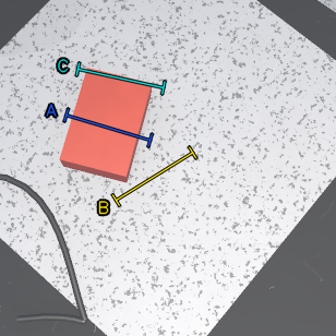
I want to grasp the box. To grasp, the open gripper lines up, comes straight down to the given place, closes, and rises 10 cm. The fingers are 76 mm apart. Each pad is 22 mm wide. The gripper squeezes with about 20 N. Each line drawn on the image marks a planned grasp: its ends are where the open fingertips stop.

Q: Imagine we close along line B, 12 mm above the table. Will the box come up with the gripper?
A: No
